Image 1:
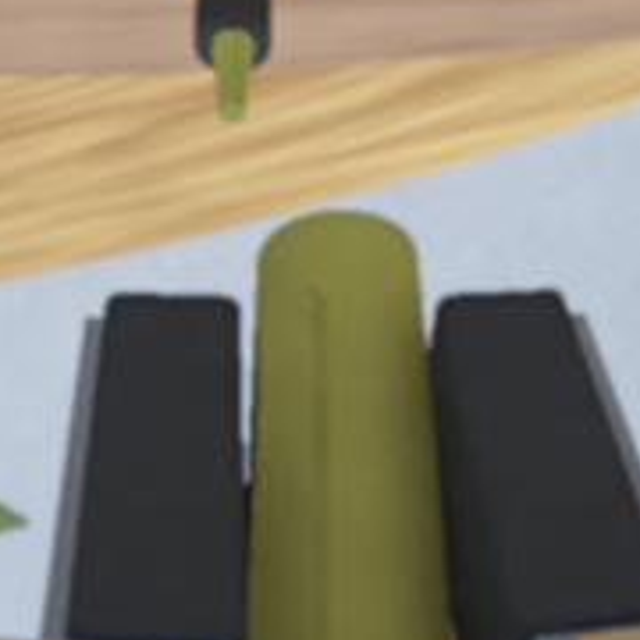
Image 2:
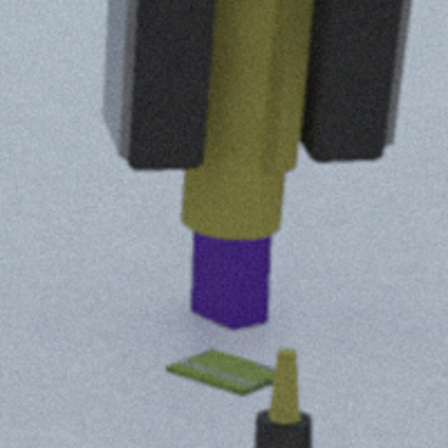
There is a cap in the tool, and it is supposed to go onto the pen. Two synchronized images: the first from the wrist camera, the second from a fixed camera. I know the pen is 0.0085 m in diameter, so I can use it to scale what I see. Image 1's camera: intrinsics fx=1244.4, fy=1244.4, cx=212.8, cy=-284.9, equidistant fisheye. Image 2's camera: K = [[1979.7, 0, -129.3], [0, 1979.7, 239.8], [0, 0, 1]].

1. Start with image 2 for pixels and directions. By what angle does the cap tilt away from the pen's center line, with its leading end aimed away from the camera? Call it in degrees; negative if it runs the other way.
+2.5
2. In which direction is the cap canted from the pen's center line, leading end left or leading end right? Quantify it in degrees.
2.8° left
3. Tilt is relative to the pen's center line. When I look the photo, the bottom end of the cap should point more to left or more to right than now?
right
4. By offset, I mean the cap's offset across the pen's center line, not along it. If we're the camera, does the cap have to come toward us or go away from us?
away from us
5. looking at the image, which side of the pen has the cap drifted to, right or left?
left
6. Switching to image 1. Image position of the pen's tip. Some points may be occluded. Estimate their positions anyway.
[231, 113]
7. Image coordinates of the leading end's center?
[337, 262]
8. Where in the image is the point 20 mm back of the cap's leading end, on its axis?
[342, 462]
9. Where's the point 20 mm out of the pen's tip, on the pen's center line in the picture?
[228, 279]
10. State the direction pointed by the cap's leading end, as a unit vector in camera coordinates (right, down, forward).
[0.06, -0.38, 0.92]
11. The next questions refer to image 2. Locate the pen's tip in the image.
[287, 351]
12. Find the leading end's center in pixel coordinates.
[230, 224]
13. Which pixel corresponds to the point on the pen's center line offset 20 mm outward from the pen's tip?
[293, 210]
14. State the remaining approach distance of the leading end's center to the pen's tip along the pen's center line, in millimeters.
18.6 mm
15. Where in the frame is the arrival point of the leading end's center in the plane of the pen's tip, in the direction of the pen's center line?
[225, 355]
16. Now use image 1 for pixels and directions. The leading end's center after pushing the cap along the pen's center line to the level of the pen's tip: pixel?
[327, 108]
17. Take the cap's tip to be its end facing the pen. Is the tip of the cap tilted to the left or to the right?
The tip is tilted to the right.
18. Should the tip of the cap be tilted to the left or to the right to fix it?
The tip should be tilted to the left.
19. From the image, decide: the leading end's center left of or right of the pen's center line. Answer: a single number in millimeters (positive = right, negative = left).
+8.8
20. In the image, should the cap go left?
Yes
